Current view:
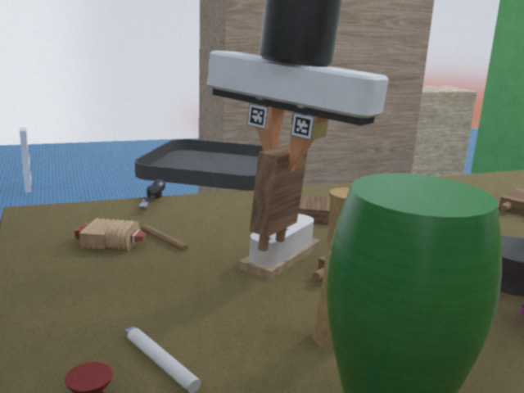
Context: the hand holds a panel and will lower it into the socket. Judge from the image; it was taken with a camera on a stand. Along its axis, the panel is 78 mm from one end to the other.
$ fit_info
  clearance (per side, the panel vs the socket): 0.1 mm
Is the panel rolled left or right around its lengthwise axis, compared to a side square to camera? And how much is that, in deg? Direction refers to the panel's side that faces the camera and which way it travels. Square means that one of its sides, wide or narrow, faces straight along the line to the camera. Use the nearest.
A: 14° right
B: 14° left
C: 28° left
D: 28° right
C

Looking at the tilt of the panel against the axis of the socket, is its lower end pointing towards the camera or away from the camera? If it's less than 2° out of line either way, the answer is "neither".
neither

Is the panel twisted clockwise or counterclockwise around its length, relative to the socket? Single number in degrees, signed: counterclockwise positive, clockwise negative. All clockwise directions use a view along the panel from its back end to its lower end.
1

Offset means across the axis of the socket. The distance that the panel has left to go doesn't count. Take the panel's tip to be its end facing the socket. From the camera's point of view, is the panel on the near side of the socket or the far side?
The near side.

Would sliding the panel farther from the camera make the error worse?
No

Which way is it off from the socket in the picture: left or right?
Left

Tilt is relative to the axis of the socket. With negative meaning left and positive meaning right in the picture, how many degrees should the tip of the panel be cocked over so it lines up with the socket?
4°

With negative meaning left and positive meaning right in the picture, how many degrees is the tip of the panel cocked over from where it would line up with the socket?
-4°
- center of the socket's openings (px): (276, 233)
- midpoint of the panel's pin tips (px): (271, 244)
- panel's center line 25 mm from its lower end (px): (275, 215)
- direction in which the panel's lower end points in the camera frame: [-0.12, 0.95, 0.30]
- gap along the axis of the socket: 1.5 mm
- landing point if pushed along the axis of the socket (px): (271, 246)
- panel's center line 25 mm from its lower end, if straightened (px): (273, 215)
